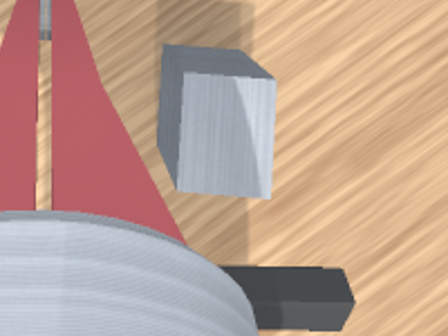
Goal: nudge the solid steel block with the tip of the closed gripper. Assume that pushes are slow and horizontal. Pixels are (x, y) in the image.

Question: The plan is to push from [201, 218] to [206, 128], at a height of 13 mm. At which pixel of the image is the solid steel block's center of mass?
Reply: [211, 114]

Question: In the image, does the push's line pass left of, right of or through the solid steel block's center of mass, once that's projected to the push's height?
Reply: Through it

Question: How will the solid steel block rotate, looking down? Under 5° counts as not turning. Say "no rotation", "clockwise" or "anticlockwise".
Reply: no rotation
